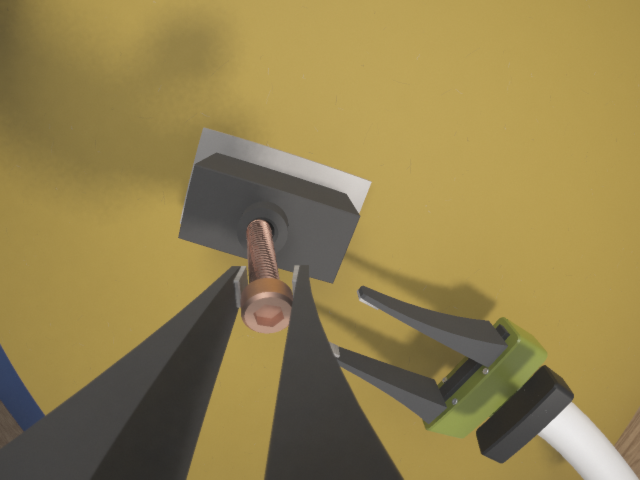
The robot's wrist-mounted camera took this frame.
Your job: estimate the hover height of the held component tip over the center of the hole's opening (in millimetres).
10 mm
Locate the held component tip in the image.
(258, 230)
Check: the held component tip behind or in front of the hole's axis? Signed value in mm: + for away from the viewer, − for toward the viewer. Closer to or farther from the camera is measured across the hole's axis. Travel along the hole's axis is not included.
-5
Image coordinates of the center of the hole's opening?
(262, 232)
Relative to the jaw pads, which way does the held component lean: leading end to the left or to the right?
Left
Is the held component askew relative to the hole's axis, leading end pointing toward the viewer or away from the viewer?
Toward
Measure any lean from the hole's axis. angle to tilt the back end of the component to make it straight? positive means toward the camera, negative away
+6°
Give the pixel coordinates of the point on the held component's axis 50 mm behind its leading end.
(266, 295)
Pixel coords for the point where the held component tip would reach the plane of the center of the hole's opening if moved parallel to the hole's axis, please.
(260, 223)
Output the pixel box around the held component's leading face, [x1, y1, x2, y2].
[246, 219, 270, 240]
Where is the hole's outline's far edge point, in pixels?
(259, 243)
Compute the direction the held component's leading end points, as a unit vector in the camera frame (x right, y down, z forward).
[-0.20, -0.49, 0.85]
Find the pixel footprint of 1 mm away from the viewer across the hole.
1.8
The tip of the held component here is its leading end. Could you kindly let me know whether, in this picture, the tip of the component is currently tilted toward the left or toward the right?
The tip is tilted toward the left.
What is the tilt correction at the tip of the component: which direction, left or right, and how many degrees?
Right, 10°
